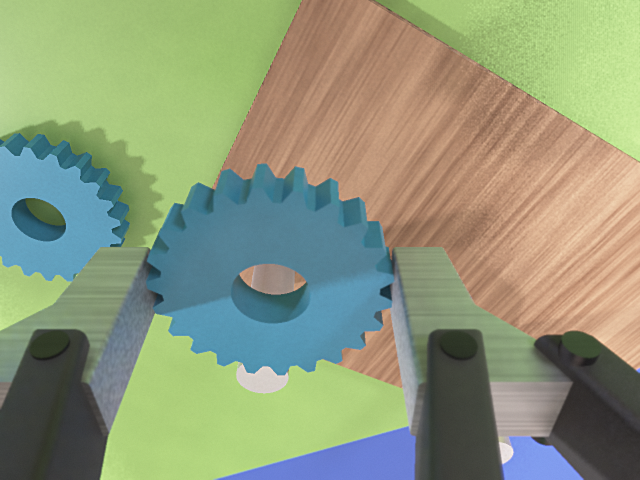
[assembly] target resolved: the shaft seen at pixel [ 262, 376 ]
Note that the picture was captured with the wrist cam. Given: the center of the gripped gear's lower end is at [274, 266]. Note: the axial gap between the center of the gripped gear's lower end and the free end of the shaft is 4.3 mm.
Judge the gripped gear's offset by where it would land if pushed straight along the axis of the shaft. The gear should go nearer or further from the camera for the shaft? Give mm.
Further, 35 mm.
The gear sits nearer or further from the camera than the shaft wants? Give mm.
Nearer, 35 mm.
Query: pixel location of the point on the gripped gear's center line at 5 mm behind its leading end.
[272, 285]
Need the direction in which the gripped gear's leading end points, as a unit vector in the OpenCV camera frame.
[0.00, -0.59, 0.81]
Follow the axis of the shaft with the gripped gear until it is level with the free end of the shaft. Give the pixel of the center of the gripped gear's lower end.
[276, 252]
